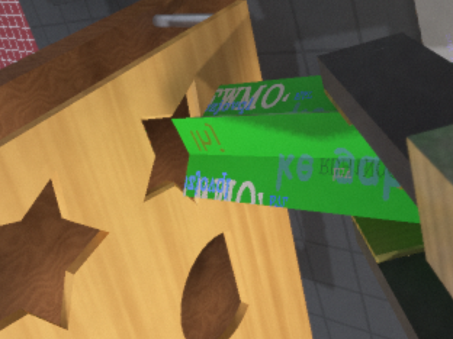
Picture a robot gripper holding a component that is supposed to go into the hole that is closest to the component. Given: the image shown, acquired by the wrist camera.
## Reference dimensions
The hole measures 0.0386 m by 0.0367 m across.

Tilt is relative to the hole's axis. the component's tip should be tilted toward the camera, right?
yes

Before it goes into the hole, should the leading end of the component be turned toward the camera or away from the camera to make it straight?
toward

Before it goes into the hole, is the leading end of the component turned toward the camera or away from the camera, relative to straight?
away

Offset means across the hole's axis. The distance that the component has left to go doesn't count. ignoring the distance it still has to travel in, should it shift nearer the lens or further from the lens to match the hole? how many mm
nearer the lens, 3.2 mm

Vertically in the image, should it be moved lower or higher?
Lower

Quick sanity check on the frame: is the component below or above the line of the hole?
Above

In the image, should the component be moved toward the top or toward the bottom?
Bottom

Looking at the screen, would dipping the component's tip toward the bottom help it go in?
No

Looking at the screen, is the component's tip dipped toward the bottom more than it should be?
Yes

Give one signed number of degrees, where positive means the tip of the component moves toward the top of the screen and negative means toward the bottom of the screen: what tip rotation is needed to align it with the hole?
7.0
